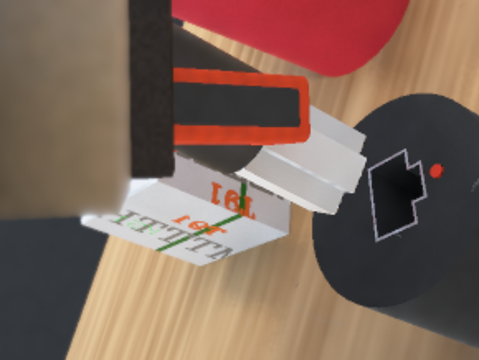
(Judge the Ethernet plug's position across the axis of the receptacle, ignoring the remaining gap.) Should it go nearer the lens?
No
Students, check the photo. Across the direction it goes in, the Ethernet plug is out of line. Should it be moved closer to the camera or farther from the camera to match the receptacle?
Farther
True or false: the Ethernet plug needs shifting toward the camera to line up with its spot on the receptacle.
False
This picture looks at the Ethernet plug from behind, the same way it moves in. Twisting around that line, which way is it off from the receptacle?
Clockwise.
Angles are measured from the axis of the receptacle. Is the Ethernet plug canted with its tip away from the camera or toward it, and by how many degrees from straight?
Tip toward the camera, 8°
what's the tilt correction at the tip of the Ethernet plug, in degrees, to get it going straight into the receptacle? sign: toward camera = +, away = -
-8°
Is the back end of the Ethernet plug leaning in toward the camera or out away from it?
away
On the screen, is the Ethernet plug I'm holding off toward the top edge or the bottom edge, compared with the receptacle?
bottom
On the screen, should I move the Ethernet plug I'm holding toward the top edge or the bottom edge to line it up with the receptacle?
top
